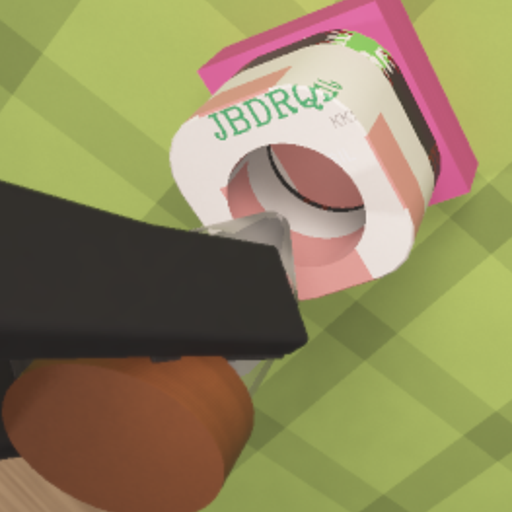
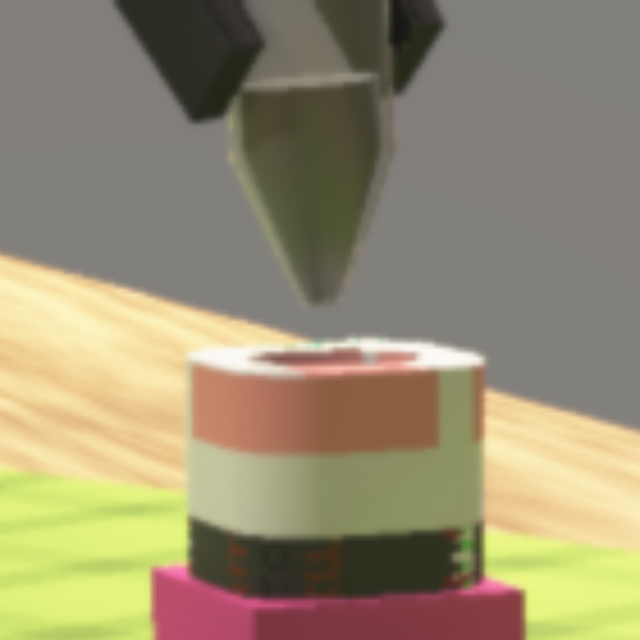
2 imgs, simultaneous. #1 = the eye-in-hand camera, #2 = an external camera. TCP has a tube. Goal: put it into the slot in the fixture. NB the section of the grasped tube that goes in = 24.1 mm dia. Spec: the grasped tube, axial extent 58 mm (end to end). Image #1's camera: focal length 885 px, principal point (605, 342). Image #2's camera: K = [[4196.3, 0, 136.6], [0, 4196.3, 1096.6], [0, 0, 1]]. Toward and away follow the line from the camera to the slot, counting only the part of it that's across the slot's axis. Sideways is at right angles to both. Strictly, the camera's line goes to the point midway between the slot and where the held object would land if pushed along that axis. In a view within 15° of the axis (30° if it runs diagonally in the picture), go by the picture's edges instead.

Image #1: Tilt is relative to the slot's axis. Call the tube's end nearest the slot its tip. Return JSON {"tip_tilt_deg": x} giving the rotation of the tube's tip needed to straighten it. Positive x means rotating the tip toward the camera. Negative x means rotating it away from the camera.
{"tip_tilt_deg": -4}
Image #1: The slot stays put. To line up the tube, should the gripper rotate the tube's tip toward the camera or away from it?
Rotate the tip 4° away from the camera.
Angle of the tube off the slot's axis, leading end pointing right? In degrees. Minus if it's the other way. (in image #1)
+1
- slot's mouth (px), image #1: (296, 207)
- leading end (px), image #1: (273, 225)
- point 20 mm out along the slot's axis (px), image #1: (262, 260)
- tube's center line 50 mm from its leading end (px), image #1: (144, 406)
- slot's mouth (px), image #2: (335, 357)
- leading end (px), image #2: (322, 303)
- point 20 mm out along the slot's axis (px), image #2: (334, 220)
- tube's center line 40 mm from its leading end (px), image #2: (305, 26)
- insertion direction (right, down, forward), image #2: [0.02, 0.96, 0.27]
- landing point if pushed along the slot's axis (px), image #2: (322, 357)
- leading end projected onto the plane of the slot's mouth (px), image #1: (286, 205)
